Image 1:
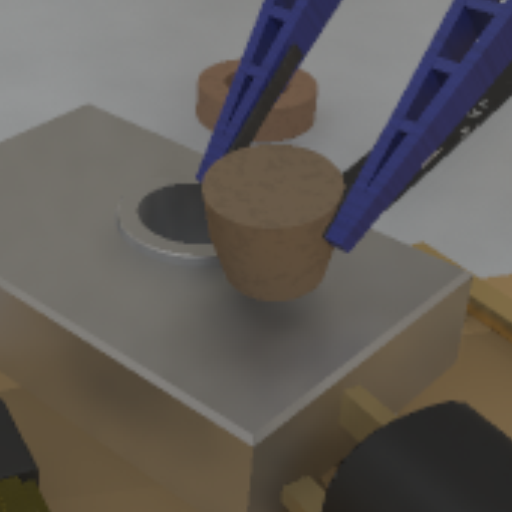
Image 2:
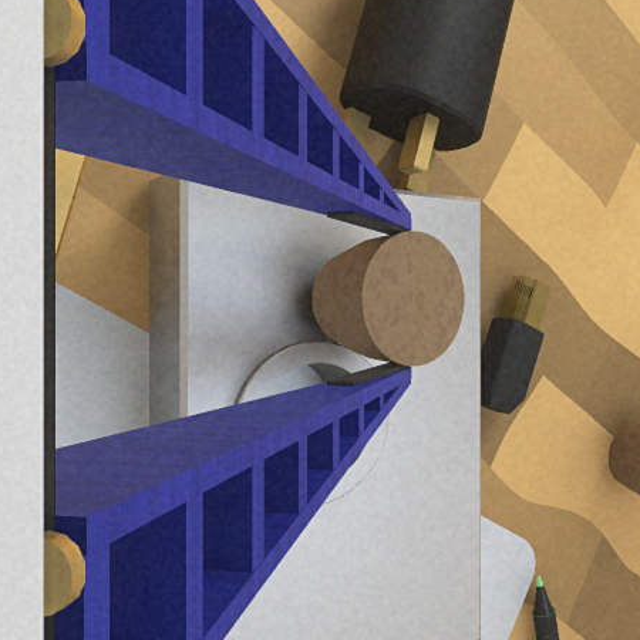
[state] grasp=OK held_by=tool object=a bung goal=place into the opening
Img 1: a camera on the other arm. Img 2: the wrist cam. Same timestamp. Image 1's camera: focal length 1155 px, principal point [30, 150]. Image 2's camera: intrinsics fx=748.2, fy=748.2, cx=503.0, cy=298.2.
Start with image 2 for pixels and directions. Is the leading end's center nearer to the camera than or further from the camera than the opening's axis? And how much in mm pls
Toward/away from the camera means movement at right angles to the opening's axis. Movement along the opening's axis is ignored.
Further, 2.7 mm

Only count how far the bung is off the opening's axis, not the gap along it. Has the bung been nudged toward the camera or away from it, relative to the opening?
Away from it

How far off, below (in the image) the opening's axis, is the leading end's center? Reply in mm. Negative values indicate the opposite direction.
-29.6

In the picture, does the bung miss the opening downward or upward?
It misses upward in the picture.

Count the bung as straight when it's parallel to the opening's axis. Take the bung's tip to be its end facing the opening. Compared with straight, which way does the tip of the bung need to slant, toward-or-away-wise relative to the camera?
Away from the camera

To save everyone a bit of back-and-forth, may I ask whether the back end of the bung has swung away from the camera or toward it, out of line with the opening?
Away
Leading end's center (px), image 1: [274, 267]
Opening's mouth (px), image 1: [195, 212]
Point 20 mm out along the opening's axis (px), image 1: [200, 138]
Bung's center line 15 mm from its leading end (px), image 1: [272, 213]
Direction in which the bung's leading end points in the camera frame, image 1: [0.14, 0.81, 0.56]
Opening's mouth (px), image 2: [317, 423]
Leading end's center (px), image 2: [351, 298]
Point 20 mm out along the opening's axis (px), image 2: [358, 435]
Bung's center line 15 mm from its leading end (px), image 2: [392, 298]
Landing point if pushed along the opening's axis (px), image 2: [347, 298]
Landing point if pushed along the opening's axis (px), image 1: [273, 274]

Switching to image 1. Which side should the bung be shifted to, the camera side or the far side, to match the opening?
The far side, 23.2 mm.
